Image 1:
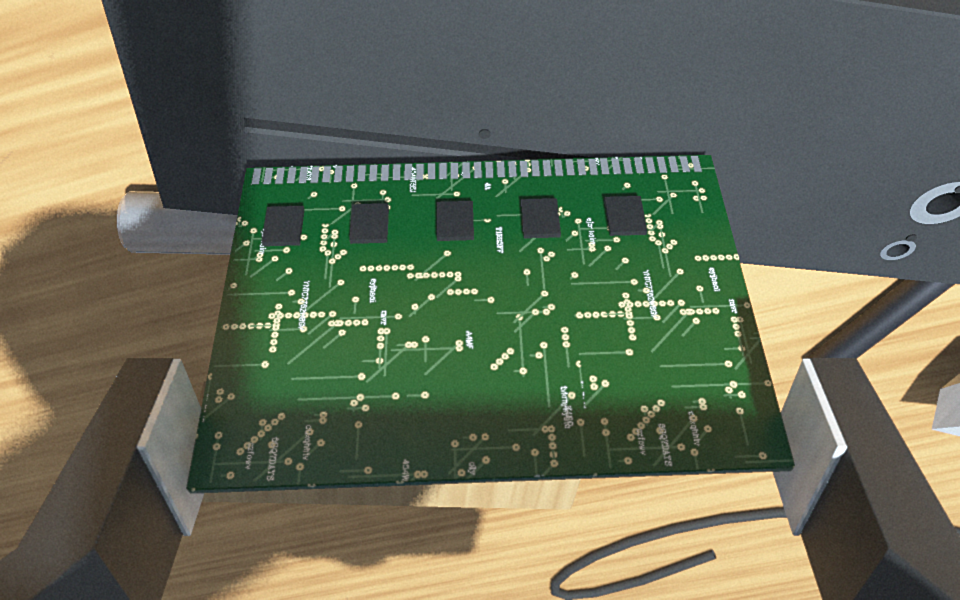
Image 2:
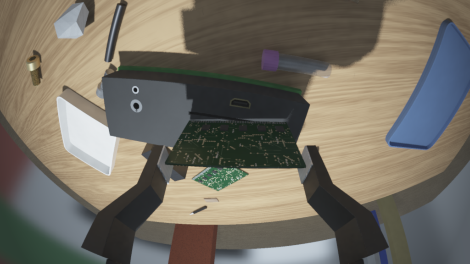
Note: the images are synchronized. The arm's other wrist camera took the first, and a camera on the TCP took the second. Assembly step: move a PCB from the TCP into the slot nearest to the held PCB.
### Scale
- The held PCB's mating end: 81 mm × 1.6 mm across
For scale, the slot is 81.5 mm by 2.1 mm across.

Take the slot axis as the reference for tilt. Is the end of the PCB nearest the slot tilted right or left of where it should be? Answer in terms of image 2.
right
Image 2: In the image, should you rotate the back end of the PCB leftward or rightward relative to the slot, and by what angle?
Rightward, 1.8°
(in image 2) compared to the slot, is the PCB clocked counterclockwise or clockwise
counterclockwise
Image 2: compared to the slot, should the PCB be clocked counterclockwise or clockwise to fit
clockwise
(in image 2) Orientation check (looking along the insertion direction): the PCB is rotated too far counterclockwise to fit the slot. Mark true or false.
True
